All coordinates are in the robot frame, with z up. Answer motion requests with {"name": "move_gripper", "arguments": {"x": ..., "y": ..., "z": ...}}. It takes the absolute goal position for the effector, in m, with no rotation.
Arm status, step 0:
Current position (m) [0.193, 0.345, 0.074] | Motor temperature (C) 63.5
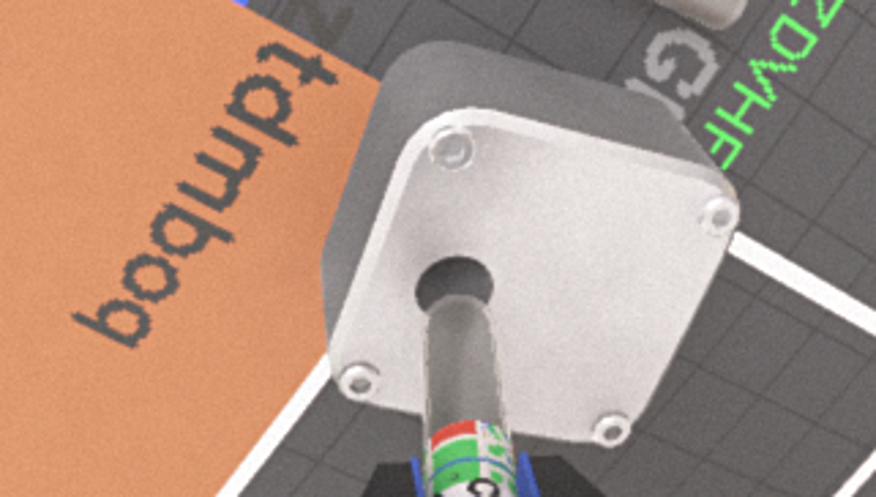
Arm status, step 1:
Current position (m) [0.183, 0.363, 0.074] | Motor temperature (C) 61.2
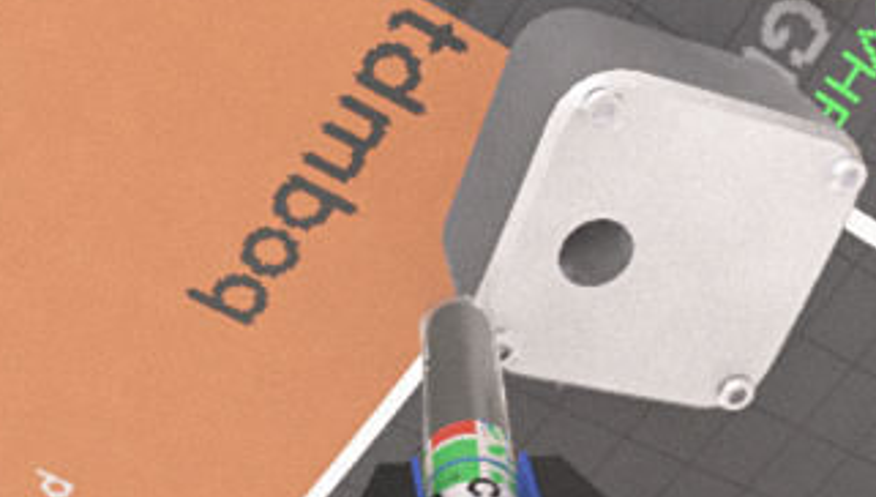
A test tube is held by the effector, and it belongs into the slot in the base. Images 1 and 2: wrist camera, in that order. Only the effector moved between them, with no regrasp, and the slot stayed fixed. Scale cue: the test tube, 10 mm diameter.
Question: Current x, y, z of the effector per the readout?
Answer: [0.183, 0.363, 0.074]
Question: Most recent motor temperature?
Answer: 61.2 C
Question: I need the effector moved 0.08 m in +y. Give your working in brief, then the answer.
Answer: Now at [0.183, 0.363, 0.074]
Move by [0.000, 0.080, 0.000]
x: 0.183 + 0.000 = 0.183
y: 0.363 + 0.080 = 0.443
z: 0.074 + 0.000 = 0.074
Final answer: {"name": "move_gripper", "arguments": {"x": 0.183, "y": 0.443, "z": 0.074}}
